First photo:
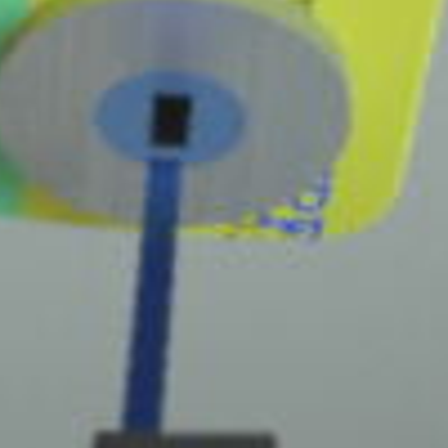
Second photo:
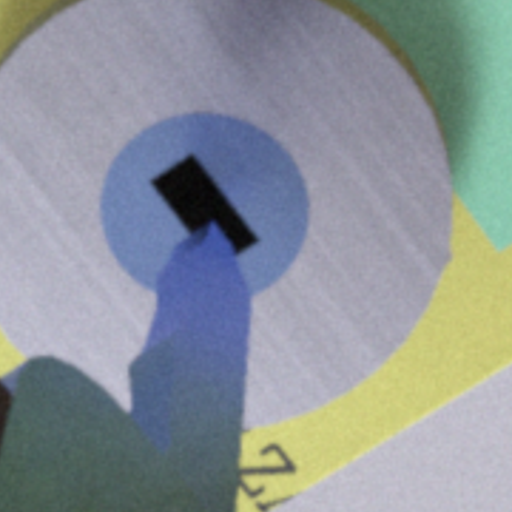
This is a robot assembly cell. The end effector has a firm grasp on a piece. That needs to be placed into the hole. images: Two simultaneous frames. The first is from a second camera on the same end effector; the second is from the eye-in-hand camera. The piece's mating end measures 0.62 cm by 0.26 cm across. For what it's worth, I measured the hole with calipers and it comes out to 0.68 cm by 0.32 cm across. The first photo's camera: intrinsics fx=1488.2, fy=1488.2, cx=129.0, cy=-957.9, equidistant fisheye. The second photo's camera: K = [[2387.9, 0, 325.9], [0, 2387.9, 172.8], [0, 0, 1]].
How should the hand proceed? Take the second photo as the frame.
It's lined up and straight, so slide it straight in.
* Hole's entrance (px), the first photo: (170, 121)
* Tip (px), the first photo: (164, 165)
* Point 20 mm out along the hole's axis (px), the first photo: (155, 304)
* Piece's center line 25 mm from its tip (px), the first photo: (141, 415)
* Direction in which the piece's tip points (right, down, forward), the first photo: [0.08, -0.08, 0.99]
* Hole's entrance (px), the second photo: (204, 211)
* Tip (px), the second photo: (203, 245)
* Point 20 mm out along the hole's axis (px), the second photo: (186, 362)
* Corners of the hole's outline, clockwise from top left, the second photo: (148, 180), (192, 151), (260, 240), (216, 269)
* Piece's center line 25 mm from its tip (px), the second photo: (177, 458)
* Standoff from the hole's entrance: 5.3 mm
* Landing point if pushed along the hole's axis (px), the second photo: (207, 209)
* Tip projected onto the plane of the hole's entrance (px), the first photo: (168, 120)
